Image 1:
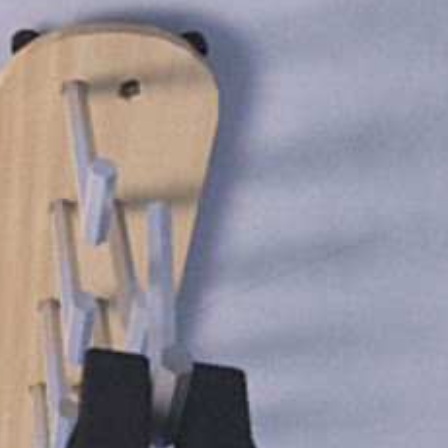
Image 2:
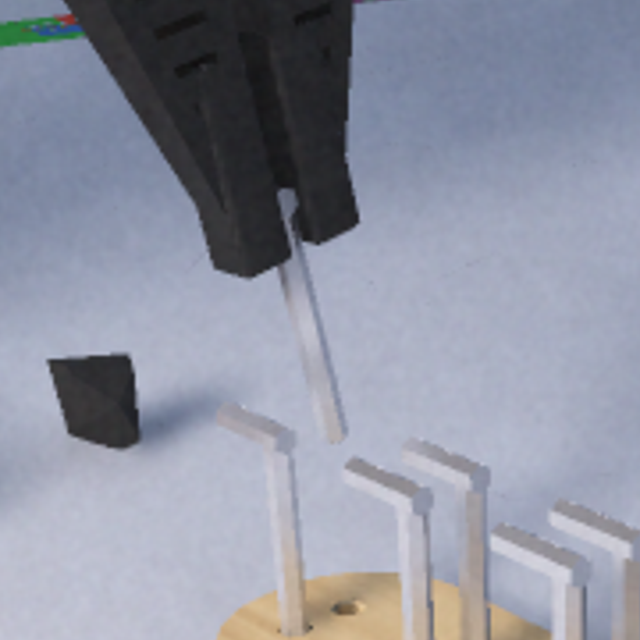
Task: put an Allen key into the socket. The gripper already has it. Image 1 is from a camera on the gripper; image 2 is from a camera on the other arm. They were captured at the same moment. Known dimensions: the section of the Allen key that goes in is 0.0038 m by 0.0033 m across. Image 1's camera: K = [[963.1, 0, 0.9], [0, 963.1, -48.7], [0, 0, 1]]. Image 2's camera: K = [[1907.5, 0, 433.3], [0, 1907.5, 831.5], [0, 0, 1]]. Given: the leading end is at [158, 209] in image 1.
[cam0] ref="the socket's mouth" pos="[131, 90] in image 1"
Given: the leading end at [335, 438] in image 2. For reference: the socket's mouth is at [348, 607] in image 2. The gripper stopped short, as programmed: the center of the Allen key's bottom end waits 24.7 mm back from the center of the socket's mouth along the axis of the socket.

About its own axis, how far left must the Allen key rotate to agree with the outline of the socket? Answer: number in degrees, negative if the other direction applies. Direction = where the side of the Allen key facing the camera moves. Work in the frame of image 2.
0
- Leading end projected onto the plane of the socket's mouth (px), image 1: [132, 90]
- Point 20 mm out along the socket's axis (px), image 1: [152, 184]
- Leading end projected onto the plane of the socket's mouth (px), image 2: [348, 607]
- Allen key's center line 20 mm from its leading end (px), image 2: [299, 294]
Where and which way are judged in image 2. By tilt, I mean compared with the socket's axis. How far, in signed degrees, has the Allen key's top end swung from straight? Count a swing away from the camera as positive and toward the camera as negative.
-4°
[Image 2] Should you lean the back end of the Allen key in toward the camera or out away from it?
away
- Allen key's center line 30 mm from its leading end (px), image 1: [161, 406]
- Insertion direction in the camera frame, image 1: [-0.04, -0.55, 0.83]
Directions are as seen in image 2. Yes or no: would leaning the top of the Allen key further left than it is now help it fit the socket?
no
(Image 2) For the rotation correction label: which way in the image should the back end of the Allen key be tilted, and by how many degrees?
Right, 9°
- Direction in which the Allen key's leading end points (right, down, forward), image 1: [0.13, -0.51, 0.85]
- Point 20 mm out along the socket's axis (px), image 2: [338, 472]
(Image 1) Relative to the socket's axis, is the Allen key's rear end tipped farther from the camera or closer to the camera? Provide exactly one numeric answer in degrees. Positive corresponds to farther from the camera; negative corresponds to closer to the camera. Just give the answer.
-5
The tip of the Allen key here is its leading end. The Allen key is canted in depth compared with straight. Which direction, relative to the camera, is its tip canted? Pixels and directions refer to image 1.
Away from the camera
